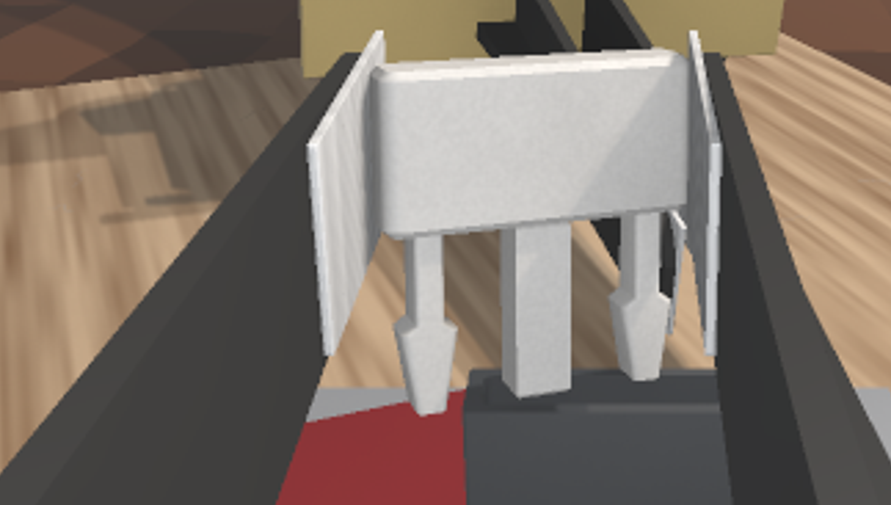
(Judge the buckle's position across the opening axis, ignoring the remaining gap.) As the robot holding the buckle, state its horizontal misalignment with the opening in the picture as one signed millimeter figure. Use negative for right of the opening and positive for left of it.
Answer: +11 mm
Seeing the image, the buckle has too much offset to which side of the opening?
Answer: The left
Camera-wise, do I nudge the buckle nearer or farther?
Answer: farther
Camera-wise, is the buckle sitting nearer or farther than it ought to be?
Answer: nearer
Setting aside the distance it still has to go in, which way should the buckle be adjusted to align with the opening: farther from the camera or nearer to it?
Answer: Farther
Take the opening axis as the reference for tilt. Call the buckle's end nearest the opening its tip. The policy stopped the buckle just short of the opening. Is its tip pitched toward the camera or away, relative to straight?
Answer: Its tip is pitched toward the camera.
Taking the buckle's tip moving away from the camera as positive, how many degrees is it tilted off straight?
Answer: -9°
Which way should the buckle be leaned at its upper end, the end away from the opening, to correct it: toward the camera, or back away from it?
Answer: Toward the camera
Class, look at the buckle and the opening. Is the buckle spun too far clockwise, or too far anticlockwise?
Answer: anticlockwise
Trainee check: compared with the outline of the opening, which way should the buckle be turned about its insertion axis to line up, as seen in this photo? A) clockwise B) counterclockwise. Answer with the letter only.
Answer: A
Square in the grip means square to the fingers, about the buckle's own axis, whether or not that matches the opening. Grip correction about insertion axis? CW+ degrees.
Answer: +23°
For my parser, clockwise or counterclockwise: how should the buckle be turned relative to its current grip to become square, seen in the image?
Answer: clockwise
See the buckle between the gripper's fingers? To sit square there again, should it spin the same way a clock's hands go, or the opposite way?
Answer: It should spin the same way as a clock's hands, by 23°.
